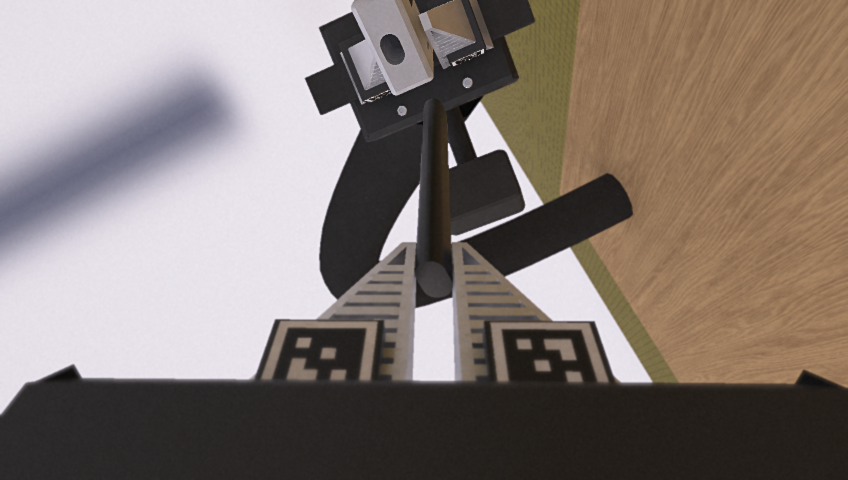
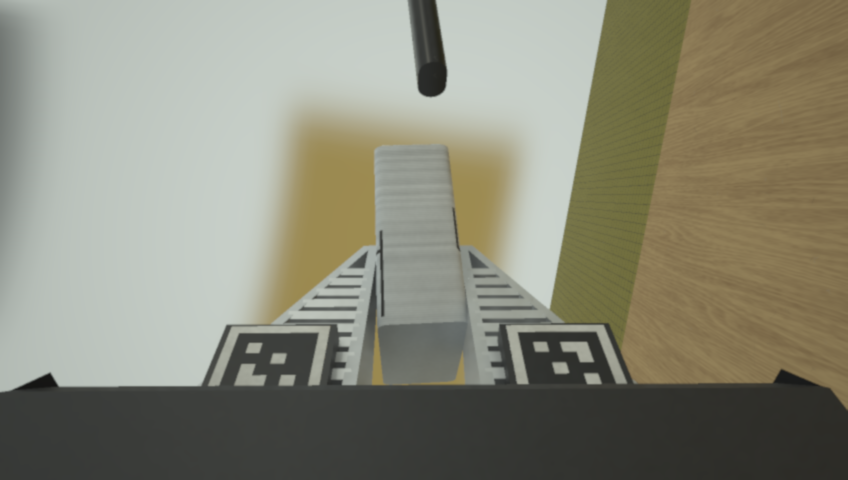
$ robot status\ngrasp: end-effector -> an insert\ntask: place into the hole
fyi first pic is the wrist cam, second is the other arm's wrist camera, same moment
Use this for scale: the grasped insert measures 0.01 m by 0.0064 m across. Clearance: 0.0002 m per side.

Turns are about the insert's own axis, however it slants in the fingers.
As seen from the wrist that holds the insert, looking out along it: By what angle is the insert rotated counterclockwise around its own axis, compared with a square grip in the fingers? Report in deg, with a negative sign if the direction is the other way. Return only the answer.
24.2
